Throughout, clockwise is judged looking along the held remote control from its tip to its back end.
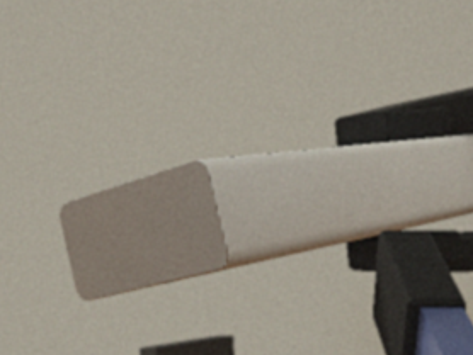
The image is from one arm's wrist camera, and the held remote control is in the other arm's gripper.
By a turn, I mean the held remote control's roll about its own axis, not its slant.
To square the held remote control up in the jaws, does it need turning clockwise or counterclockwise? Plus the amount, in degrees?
10 deg clockwise

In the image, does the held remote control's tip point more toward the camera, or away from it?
toward
